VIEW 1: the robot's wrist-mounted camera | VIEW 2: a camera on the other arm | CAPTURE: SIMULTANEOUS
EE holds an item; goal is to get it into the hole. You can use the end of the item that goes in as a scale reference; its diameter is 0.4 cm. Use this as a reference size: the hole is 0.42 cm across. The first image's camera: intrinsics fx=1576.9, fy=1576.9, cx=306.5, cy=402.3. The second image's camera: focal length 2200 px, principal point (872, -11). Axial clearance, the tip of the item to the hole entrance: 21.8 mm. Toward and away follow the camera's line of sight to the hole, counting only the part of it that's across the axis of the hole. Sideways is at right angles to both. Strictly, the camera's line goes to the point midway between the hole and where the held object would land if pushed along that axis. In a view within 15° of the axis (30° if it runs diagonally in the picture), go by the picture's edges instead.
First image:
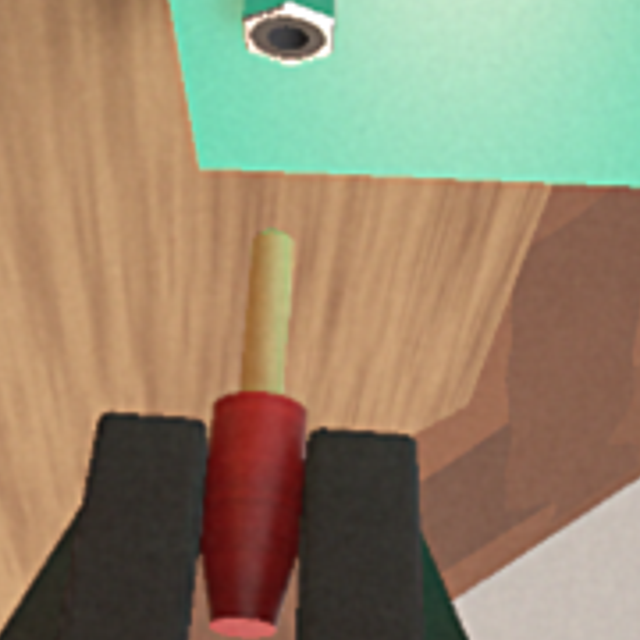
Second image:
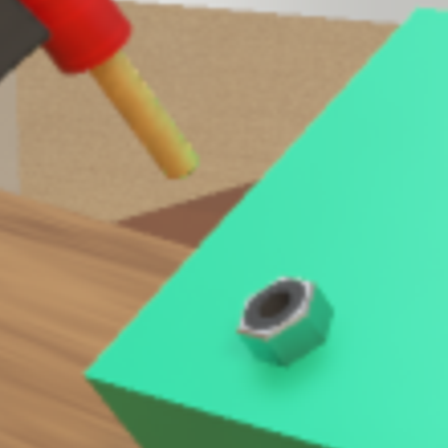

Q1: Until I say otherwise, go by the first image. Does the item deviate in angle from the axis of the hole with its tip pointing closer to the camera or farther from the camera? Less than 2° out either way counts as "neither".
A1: Farther

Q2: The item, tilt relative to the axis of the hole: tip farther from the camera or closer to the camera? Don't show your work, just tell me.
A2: Farther

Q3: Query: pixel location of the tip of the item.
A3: (273, 237)

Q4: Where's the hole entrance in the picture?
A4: (288, 37)

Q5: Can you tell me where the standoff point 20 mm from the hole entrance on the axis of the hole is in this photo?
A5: (274, 216)

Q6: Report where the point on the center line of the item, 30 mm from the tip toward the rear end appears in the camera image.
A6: (249, 537)

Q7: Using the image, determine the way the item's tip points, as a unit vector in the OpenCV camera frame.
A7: [0.06, -0.91, 0.41]

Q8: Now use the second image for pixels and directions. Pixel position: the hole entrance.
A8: (274, 304)

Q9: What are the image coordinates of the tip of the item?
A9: (185, 170)

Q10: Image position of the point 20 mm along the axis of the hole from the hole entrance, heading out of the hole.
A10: (189, 182)

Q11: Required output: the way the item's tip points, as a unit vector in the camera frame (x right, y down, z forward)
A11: [0.35, 0.76, 0.54]

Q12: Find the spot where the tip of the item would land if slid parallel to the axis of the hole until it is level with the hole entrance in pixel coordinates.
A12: (278, 305)

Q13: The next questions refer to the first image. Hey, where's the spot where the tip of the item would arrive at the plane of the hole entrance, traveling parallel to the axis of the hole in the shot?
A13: (288, 41)
